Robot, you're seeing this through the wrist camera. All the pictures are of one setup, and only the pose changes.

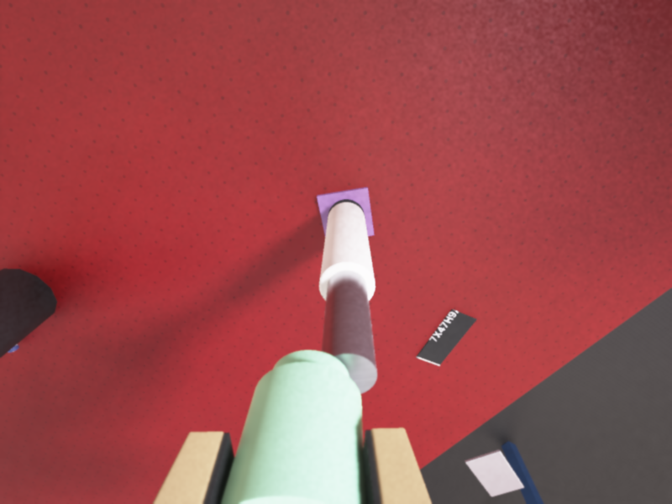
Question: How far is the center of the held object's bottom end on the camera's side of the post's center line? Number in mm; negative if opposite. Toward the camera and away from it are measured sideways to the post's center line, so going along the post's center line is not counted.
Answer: -0.8

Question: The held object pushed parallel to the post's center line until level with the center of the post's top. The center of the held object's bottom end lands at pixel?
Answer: [310, 375]

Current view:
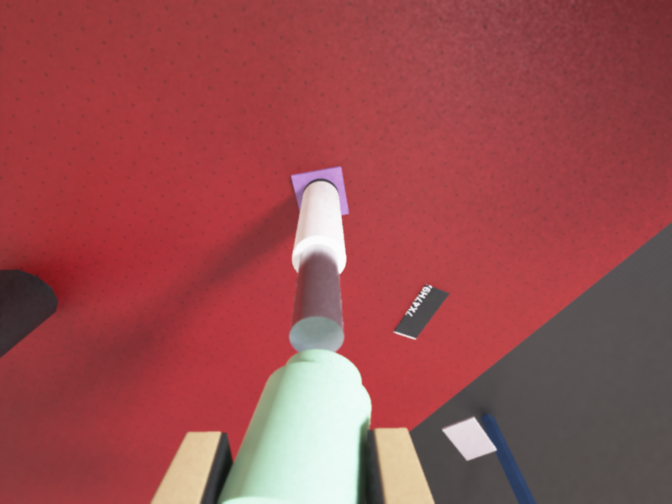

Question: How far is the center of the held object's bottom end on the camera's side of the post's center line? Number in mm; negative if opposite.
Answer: -5.2

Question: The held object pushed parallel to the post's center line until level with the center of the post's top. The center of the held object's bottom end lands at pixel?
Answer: [322, 348]

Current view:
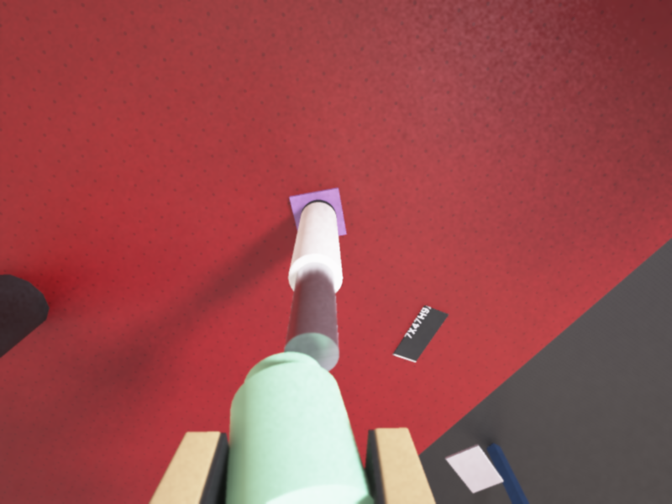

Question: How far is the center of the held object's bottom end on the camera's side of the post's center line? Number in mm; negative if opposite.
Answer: -4.5

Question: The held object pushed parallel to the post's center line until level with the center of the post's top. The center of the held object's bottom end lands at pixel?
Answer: [286, 363]
